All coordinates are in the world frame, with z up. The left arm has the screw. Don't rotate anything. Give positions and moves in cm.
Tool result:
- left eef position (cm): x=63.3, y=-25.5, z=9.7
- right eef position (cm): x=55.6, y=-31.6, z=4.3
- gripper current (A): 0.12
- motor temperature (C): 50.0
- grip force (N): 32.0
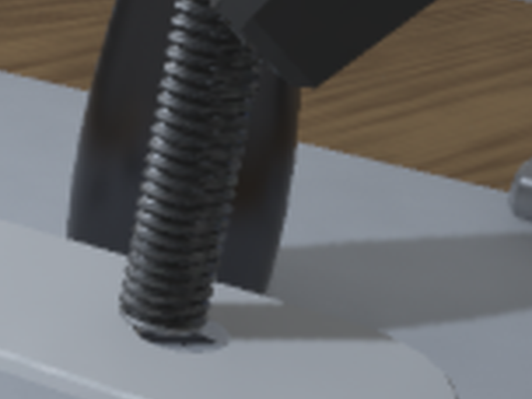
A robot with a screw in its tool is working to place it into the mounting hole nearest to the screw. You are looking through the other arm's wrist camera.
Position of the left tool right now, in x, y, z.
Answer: x=63.3, y=-25.5, z=9.7
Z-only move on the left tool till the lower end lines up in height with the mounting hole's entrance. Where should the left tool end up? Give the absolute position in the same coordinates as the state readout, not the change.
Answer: x=63.3, y=-25.5, z=9.7
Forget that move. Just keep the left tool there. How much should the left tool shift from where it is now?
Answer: x=0.0, y=0.0, z=0.0
